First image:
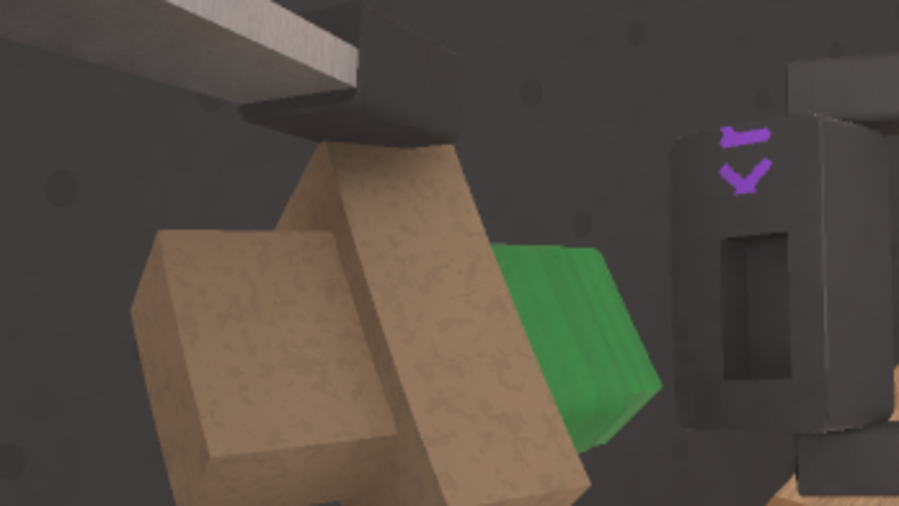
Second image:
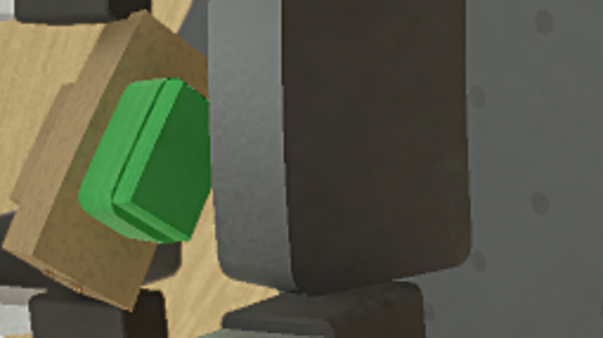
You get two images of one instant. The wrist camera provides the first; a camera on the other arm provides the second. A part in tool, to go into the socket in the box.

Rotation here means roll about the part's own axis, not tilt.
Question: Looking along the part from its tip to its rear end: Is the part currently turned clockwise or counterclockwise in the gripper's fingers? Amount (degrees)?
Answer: clockwise, 32 degrees
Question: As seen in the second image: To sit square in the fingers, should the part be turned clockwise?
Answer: no
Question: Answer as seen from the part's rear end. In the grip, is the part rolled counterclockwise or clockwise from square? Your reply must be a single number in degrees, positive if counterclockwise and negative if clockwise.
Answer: 32
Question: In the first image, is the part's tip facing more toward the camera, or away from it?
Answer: away
